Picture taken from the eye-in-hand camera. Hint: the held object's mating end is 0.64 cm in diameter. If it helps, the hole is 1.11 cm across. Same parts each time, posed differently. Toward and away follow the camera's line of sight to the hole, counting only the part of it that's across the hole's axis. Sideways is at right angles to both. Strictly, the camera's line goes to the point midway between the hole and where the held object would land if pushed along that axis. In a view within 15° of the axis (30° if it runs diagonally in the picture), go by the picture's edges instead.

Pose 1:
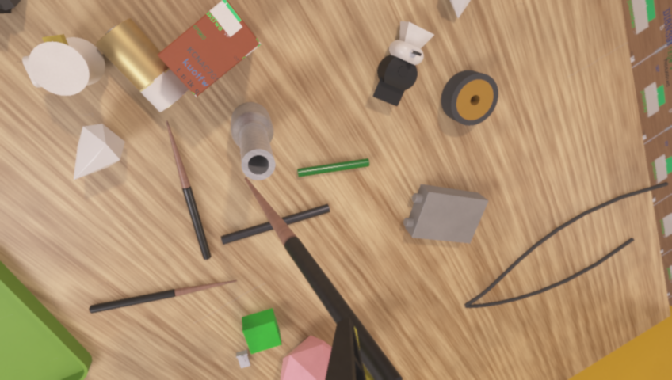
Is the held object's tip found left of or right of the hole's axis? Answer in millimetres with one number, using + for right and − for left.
-7.1

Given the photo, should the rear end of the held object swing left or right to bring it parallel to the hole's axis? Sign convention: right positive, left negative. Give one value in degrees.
-17

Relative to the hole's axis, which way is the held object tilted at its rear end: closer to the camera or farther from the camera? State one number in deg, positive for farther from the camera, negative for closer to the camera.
10

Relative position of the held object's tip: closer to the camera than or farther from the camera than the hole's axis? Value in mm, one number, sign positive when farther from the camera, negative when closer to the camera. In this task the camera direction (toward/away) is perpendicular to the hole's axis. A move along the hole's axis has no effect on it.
-2.1

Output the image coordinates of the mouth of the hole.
(258, 164)

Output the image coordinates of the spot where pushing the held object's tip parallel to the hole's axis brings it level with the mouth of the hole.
(244, 162)

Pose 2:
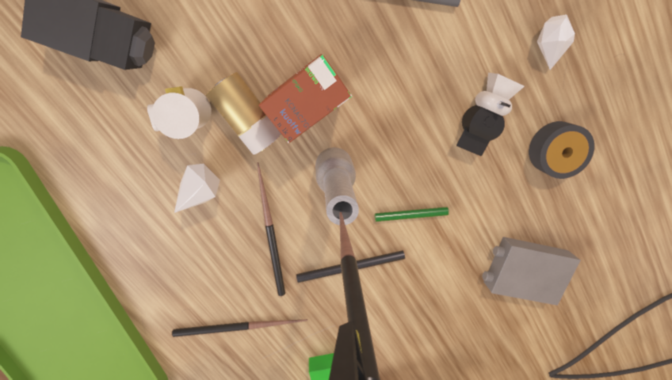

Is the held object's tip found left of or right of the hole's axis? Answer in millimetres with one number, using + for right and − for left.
-1.4

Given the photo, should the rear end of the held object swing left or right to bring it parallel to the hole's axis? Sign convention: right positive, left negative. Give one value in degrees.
0

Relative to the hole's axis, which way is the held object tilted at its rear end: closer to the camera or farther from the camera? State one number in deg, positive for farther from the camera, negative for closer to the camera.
0

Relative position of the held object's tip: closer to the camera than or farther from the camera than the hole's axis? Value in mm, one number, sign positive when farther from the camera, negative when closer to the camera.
0.4

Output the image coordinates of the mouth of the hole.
(342, 210)

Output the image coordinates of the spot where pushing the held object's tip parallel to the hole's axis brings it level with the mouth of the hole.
(340, 211)

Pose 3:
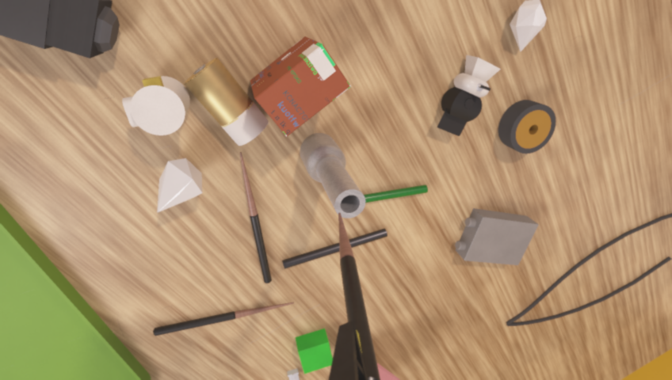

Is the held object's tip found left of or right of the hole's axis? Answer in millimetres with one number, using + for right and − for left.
-7.6

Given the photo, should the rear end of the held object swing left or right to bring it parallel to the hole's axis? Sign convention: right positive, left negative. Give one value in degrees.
7

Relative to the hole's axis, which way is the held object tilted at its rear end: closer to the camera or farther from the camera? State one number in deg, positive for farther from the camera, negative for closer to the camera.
-10

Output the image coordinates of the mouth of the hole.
(350, 204)

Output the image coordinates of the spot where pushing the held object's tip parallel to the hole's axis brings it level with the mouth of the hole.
(338, 210)

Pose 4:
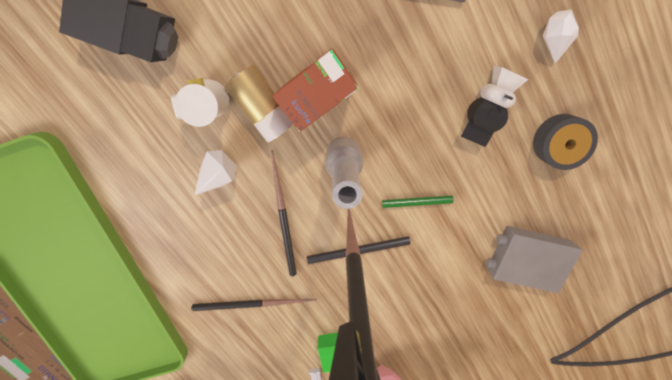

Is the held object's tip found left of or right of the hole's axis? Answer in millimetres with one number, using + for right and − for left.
-0.1

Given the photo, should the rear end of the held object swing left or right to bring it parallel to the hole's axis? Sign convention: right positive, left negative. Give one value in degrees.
0

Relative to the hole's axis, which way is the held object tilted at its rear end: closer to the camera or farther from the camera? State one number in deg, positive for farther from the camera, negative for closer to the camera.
0

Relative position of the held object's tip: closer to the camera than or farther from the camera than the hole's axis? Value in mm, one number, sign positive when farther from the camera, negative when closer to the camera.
0.0

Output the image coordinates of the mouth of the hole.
(347, 194)

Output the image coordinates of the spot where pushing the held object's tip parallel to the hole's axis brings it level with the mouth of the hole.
(347, 194)

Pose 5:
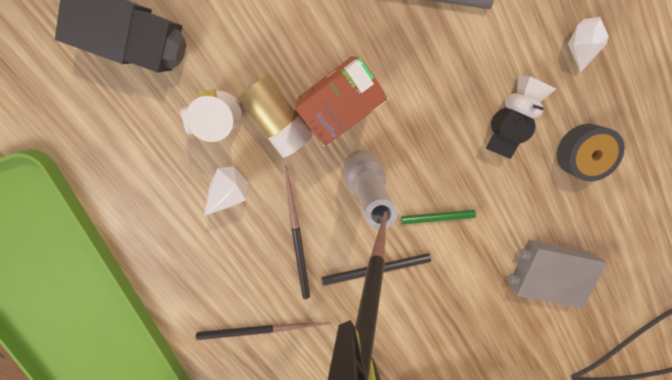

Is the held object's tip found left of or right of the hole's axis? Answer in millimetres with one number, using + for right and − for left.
2.6

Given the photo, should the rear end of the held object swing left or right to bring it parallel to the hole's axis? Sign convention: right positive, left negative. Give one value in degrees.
14

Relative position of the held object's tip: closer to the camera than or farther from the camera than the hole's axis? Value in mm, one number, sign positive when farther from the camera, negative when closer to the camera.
-1.4

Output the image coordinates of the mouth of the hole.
(381, 214)

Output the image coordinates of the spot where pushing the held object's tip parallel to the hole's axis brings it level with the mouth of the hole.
(384, 210)

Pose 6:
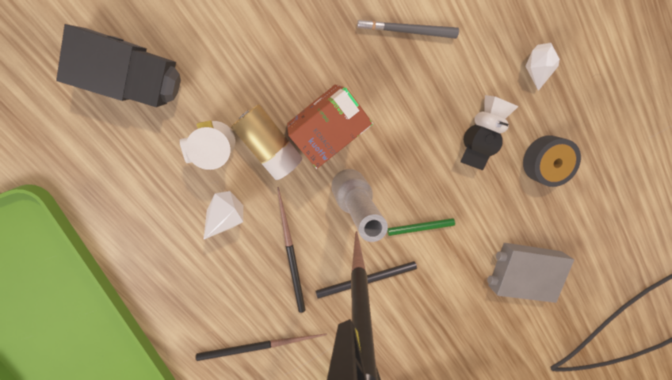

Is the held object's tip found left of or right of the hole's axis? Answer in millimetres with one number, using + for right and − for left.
-9.5

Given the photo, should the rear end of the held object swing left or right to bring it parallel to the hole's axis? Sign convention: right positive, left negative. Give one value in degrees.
7

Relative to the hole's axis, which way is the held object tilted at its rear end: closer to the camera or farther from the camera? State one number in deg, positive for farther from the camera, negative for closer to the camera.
-8

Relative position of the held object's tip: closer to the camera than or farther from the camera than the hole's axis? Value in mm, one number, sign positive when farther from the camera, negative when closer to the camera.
-10.7

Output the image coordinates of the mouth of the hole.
(373, 228)

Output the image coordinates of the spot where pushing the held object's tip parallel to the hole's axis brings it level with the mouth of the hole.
(351, 221)

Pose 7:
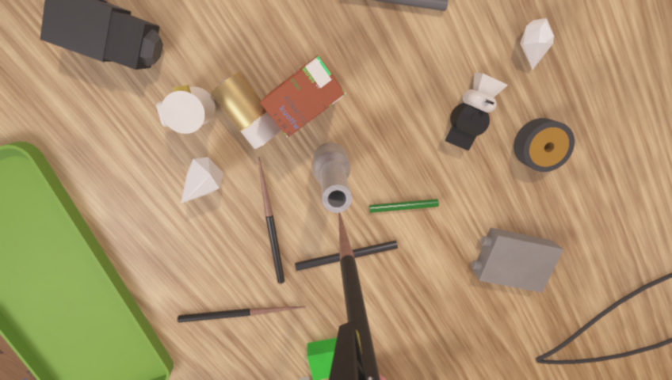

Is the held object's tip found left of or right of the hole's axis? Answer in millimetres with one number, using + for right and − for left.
0.0

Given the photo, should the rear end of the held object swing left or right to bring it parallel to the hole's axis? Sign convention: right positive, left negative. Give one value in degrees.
0

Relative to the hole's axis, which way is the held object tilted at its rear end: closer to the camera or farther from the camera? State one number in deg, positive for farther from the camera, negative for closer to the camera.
0

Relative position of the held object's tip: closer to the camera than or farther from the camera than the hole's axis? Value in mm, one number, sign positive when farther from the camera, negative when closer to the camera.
0.0

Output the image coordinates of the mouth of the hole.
(336, 198)

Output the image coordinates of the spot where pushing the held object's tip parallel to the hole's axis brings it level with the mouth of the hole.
(336, 198)

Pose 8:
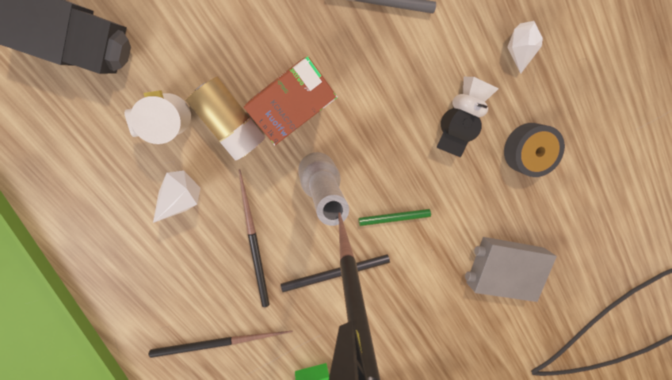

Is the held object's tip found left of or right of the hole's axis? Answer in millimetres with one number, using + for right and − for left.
2.6

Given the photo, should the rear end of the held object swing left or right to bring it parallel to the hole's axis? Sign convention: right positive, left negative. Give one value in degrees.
6

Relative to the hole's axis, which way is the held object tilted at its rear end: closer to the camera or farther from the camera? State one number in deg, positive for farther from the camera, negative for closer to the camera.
1

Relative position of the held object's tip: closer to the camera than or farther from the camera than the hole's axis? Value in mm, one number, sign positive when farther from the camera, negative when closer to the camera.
2.8

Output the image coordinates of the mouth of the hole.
(333, 210)

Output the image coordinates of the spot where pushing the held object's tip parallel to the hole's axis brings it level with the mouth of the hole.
(339, 213)
